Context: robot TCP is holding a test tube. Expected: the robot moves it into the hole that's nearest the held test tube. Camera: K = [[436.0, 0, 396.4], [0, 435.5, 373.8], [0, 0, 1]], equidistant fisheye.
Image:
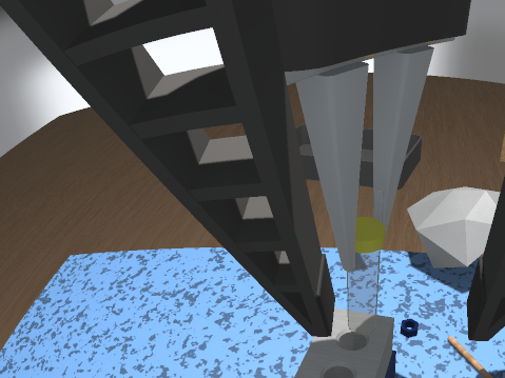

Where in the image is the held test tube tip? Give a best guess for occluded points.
(362, 325)

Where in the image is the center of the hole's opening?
(352, 338)

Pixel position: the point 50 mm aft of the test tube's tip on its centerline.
(363, 252)

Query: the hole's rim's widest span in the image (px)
28 px

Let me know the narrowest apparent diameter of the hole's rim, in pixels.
19 px

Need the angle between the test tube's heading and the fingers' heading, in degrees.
0 degrees

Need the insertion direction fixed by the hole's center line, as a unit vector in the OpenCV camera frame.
[-0.05, 0.68, 0.73]

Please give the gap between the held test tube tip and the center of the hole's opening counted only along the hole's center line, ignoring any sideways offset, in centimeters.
1.41 cm

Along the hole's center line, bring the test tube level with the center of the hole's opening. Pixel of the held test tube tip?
(362, 344)

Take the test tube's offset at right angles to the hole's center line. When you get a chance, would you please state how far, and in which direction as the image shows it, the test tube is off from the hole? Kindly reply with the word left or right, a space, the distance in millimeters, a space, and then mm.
right 5.2 mm

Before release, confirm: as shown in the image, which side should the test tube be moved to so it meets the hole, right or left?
Left

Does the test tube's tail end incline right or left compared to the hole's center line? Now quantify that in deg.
right, 1 degree

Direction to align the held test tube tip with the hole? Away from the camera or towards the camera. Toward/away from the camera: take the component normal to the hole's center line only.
away

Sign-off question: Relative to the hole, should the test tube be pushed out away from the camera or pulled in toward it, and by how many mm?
Out away from the camera, 4.7 mm

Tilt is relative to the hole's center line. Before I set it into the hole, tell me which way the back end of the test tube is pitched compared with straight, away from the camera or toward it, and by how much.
Toward the camera by 8°

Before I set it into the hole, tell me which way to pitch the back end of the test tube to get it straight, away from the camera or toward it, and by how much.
Away from the camera by 8°
